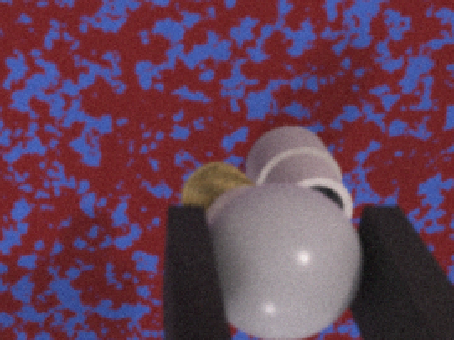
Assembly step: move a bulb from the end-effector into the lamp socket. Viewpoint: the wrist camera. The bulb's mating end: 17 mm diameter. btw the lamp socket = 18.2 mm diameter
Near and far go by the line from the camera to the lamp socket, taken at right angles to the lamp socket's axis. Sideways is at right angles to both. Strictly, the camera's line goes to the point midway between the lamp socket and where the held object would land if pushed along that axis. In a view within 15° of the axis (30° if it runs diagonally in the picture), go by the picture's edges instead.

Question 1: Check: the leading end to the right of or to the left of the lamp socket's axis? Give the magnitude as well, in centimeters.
Left, 2.2 cm
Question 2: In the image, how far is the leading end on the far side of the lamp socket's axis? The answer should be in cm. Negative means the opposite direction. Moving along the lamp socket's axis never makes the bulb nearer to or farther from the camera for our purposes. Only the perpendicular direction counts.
-3.7
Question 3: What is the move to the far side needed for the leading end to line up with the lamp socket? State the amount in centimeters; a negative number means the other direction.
3.7
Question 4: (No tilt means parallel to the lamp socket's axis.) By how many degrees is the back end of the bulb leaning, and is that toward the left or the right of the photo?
13°, toward the right.
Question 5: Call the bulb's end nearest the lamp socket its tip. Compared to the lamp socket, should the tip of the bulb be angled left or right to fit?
Right.
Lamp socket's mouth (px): [313, 213]
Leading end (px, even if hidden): [212, 193]
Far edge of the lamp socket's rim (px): [323, 237]
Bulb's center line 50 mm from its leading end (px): [312, 295]
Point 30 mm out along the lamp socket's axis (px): [342, 265]
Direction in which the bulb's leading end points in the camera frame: [-0.22, -0.42, 0.88]
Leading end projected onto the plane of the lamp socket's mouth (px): [196, 141]
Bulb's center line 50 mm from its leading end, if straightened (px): [249, 312]
